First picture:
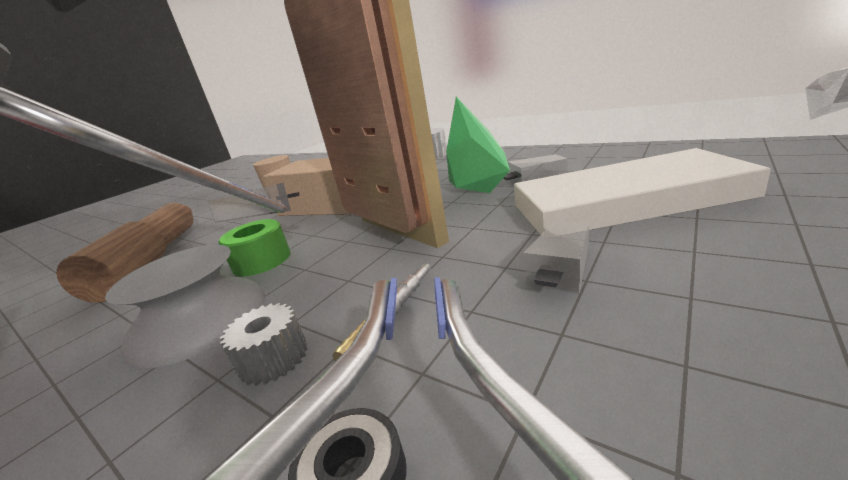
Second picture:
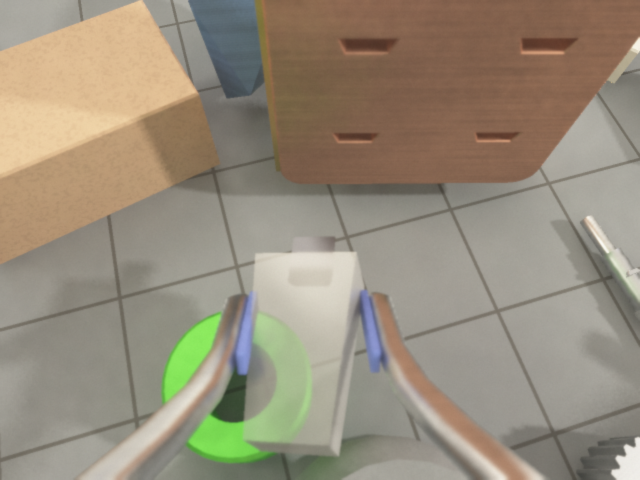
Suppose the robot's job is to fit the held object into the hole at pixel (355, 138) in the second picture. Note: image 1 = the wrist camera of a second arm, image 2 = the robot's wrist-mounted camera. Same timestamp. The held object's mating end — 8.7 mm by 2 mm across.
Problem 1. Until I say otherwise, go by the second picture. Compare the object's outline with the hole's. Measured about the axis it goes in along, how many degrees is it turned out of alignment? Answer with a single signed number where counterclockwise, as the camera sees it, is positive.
+11.3 degrees
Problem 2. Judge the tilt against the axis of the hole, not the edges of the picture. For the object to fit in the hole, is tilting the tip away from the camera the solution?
No
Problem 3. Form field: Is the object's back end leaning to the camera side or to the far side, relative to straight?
The back end leans 7.3° to the camera side.
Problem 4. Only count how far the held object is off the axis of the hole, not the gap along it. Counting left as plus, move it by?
-9.5 mm
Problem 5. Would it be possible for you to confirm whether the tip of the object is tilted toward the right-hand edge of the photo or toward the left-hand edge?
It is tilted toward the right-hand edge.
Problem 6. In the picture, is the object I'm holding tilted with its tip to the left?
No
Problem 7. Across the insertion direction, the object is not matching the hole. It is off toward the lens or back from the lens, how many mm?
Toward the lens, 1.4 mm.
